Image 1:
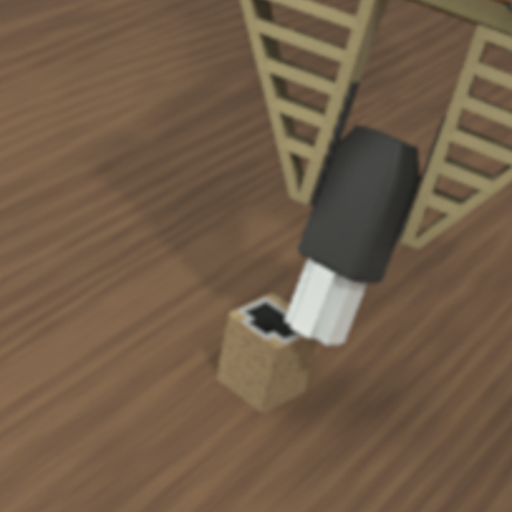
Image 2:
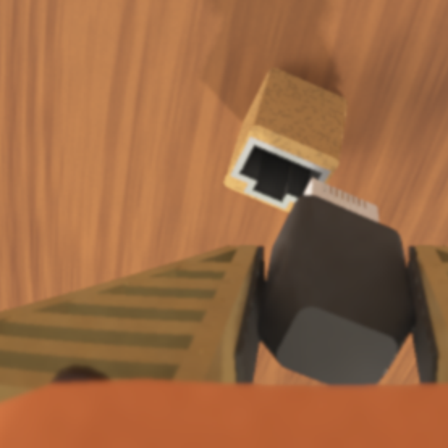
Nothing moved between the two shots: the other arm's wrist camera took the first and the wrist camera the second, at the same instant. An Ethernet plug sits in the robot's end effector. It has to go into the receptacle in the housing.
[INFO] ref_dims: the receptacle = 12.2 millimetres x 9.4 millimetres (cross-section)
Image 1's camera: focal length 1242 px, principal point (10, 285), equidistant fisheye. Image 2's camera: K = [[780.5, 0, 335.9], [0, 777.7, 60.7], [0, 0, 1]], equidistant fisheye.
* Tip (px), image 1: (313, 333)
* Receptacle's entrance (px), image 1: (275, 320)
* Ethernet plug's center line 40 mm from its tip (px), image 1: (380, 155)
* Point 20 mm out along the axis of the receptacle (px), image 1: (291, 241)
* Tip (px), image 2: (336, 208)
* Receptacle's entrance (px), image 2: (280, 173)
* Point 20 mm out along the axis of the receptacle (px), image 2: (259, 259)
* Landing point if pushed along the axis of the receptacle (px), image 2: (337, 197)
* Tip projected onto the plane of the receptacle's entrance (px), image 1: (311, 344)

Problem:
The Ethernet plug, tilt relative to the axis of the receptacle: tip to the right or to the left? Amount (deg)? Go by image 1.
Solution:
Left, 8 degrees

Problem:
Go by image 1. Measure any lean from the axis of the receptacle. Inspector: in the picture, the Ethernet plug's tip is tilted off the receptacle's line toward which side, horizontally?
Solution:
Left

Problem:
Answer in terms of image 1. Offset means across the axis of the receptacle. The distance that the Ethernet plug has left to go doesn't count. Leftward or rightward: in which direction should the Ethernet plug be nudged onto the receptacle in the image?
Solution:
Leftward

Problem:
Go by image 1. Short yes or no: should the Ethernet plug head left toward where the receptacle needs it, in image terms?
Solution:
Yes

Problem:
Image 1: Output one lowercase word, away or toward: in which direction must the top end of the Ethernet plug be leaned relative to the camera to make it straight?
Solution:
toward

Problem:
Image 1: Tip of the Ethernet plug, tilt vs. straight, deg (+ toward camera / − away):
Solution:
19°

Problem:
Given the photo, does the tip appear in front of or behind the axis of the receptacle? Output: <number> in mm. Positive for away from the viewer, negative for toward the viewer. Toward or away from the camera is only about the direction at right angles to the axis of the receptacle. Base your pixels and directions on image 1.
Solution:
-5.9

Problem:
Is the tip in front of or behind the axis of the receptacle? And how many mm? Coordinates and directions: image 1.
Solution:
In front, 5.9 mm

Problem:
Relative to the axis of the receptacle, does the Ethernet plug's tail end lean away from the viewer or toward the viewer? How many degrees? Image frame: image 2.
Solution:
Toward, 21 degrees

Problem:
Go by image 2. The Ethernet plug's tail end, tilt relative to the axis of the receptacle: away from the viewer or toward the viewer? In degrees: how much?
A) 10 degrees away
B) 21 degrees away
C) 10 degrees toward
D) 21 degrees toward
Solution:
D
